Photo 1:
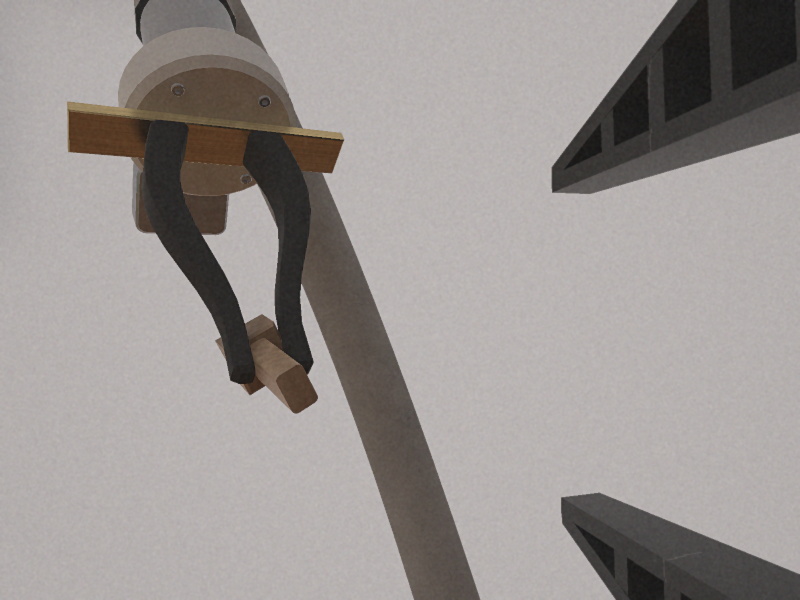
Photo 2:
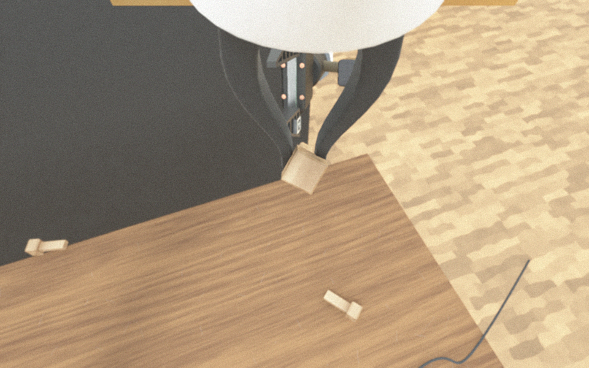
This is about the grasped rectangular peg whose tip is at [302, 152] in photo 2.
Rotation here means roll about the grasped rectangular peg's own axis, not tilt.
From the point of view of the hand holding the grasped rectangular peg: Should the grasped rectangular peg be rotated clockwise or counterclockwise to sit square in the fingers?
counterclockwise

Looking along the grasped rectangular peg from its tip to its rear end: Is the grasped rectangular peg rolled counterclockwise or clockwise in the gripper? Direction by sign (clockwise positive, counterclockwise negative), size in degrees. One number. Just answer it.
-28.4
